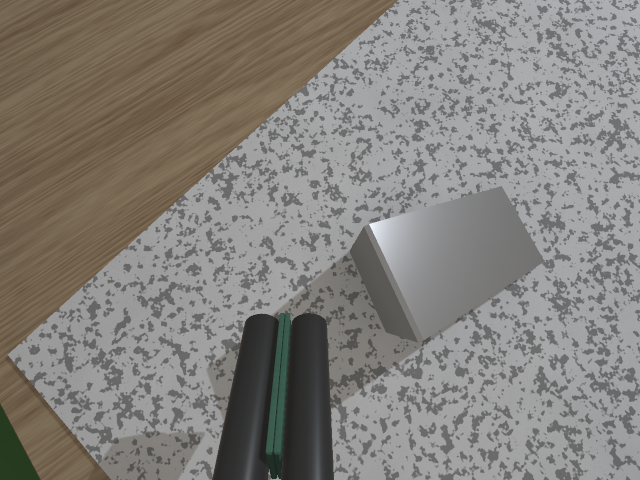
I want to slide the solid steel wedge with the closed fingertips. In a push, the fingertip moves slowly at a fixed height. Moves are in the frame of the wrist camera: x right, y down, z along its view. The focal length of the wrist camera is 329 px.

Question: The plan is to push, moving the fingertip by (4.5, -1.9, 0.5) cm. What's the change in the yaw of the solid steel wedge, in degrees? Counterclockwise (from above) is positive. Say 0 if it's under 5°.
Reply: 0

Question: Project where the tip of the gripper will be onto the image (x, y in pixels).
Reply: (412, 270)

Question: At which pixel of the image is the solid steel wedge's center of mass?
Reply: (434, 261)

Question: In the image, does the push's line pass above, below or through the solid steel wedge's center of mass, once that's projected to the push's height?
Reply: Through it
